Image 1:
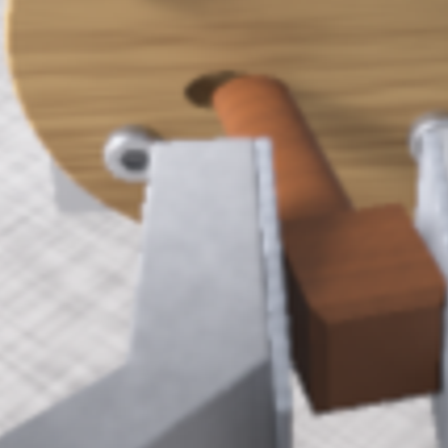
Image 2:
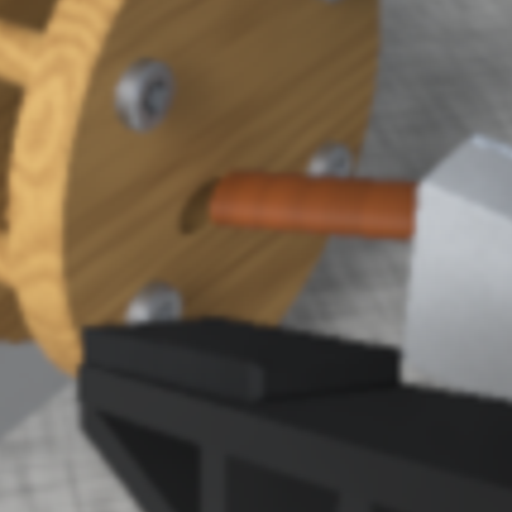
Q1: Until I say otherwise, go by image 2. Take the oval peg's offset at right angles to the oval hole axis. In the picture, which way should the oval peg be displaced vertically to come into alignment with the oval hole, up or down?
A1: Down

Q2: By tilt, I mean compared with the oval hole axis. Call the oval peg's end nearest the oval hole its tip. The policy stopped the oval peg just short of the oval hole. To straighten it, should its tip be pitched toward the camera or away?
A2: Its tip should be pitched away from the camera.

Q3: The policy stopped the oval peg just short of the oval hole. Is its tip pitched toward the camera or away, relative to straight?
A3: Its tip is pitched toward the camera.

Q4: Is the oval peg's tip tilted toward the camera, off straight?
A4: Yes.

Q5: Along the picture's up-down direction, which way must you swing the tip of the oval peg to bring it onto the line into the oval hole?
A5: Upward

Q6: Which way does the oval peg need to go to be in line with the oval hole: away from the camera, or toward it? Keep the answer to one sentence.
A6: It needs to go toward the camera.

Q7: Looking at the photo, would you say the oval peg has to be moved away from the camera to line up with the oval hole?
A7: No

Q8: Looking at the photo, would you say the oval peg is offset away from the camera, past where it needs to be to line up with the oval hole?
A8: Yes
